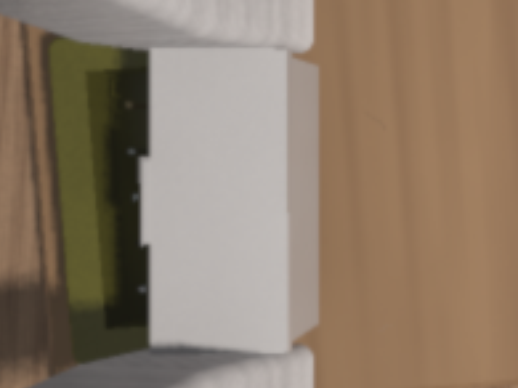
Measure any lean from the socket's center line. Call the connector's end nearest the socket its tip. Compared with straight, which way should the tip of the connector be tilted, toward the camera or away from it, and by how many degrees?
Toward the camera, 3°
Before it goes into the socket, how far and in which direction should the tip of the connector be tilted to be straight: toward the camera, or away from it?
3° toward the camera
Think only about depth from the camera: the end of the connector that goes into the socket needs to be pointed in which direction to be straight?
Toward the camera
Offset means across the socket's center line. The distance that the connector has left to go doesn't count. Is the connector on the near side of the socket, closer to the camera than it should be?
Yes
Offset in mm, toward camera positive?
14.1 mm
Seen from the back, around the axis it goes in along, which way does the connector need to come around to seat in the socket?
Counterclockwise
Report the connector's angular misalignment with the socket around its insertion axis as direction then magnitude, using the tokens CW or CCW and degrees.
CW 4
